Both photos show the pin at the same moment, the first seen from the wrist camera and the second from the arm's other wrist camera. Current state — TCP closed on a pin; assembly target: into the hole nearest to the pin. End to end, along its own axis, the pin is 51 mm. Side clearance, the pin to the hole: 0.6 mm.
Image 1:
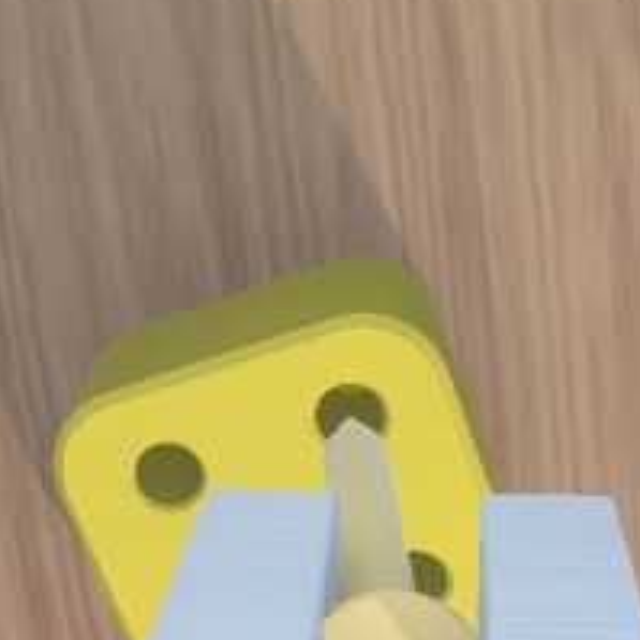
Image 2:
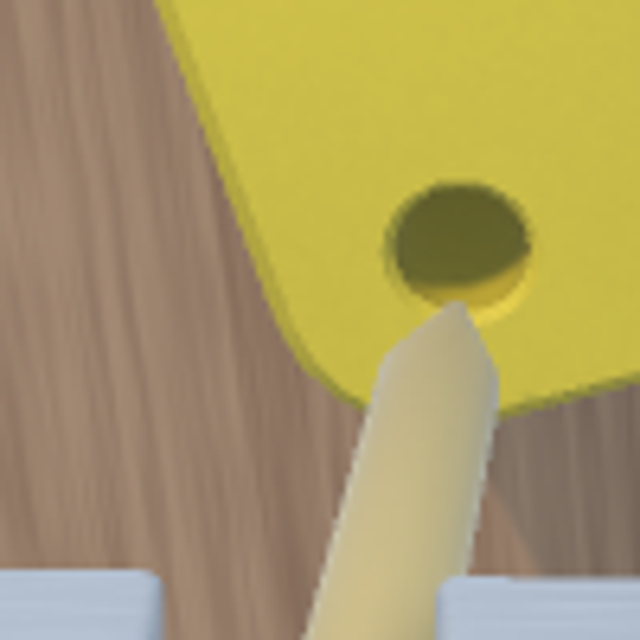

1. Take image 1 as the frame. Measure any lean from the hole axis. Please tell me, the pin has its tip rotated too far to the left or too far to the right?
Too far to the left.
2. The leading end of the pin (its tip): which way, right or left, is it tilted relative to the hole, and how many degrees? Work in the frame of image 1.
Left, 3°
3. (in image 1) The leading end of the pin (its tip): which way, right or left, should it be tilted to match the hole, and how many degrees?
Right, 3°
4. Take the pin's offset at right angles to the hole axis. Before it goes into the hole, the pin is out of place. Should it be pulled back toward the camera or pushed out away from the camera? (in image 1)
Pushed out
